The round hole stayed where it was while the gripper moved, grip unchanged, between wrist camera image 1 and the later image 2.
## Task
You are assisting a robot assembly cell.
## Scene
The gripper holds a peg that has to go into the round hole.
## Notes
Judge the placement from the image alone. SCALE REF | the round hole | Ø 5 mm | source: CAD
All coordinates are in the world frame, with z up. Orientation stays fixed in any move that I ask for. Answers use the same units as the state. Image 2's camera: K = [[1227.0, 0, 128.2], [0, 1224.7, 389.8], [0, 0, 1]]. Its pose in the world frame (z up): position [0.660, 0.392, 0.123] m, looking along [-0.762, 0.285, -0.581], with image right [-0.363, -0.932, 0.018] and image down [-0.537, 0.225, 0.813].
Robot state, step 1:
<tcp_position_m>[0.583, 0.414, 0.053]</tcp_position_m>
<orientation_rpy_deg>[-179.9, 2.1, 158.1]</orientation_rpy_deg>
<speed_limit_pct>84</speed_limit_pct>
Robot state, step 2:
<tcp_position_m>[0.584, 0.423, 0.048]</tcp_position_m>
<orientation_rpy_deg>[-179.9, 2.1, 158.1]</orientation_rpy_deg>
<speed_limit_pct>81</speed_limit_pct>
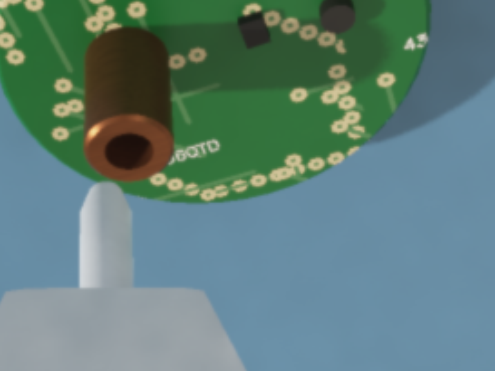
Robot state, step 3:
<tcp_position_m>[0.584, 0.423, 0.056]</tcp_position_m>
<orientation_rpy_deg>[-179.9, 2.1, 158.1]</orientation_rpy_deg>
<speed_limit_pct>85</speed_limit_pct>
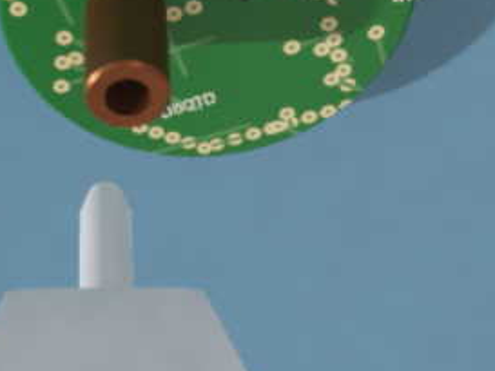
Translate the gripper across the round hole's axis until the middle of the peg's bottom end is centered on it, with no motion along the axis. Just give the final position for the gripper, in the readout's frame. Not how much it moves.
[0.581, 0.422, 0.056]
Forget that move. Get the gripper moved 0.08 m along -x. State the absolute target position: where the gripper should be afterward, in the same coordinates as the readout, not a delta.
[0.504, 0.423, 0.056]
